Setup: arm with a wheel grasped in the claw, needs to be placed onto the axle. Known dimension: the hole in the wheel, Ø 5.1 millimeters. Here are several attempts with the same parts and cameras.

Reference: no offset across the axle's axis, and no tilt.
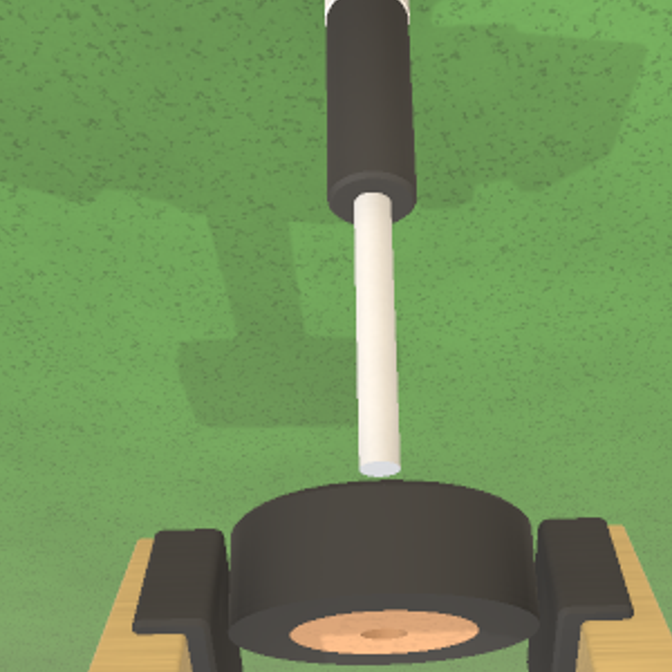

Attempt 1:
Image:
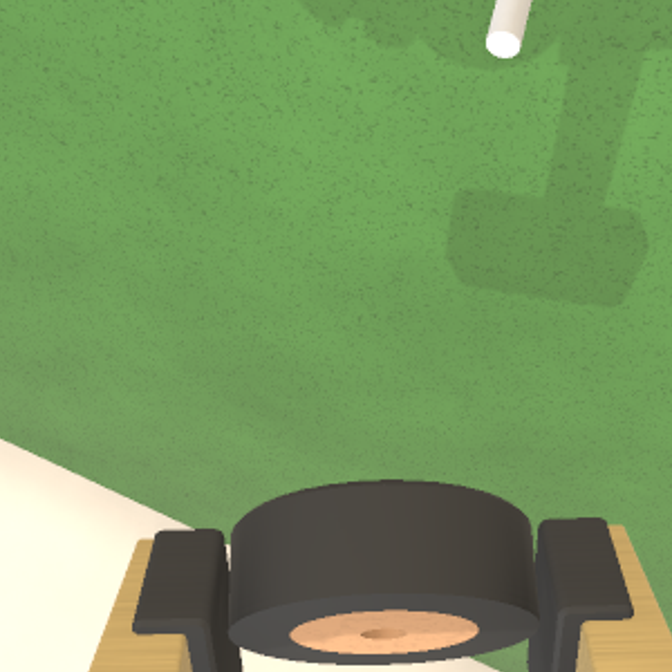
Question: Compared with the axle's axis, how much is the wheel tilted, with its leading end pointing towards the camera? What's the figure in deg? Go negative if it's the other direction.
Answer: -2

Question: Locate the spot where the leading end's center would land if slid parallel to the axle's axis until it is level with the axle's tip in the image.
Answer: [502, 55]

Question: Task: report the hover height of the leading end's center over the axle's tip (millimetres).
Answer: 71 mm

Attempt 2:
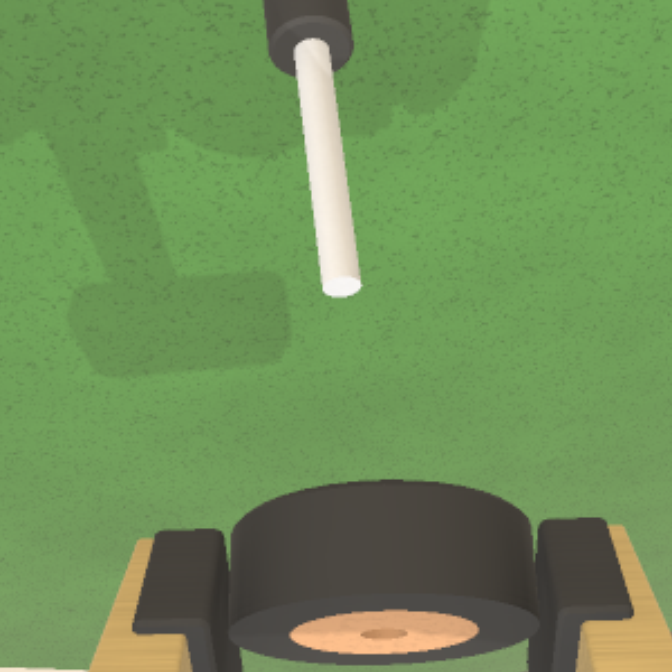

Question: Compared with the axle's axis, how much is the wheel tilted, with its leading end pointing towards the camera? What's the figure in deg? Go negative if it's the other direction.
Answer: -1

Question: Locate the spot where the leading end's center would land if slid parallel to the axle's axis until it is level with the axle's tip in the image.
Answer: [350, 291]

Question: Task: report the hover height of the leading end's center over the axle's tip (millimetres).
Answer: 31 mm

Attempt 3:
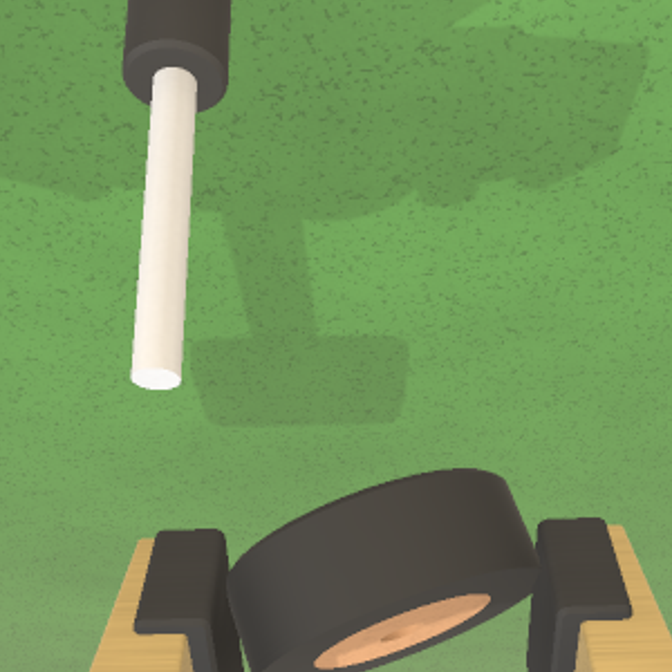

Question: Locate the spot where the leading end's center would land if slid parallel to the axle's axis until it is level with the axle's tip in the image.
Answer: [364, 453]

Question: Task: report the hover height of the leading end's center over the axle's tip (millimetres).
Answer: 10 mm

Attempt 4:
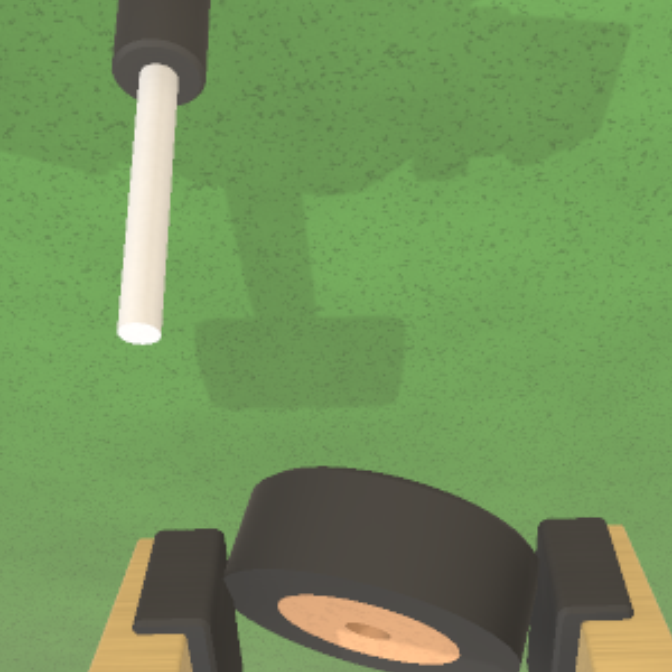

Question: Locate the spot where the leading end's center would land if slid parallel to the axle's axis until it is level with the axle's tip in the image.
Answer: [390, 369]

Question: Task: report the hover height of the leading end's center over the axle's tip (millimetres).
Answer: 21 mm
